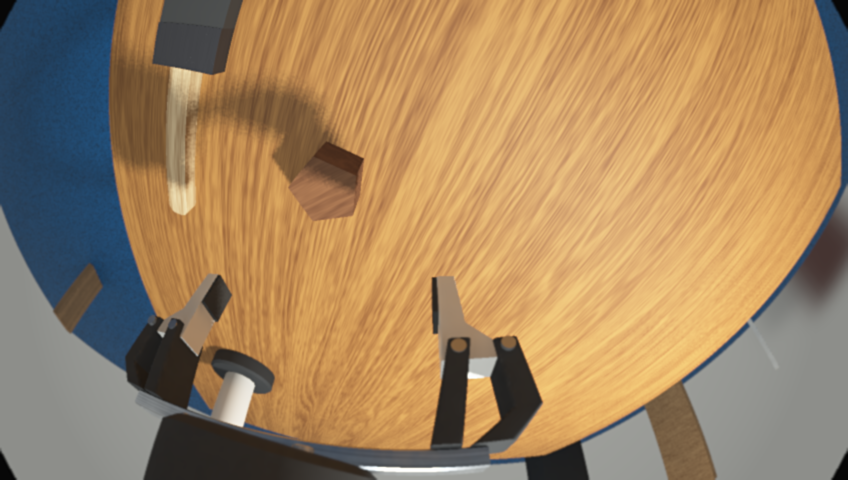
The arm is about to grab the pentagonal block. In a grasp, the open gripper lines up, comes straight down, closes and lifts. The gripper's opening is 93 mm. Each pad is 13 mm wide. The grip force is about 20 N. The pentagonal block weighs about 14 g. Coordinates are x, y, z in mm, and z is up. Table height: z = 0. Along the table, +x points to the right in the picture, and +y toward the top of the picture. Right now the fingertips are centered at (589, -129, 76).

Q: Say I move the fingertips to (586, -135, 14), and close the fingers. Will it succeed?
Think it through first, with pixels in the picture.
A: Open fingertips: (271, 220) and (421, 215)
Their height above the table: 14 mm
Way in: clear.
The fingers overlap it by 10 mm from their tips.
They meet a corner or a slope.
That's too steep for friction to hold.
Answer: No.
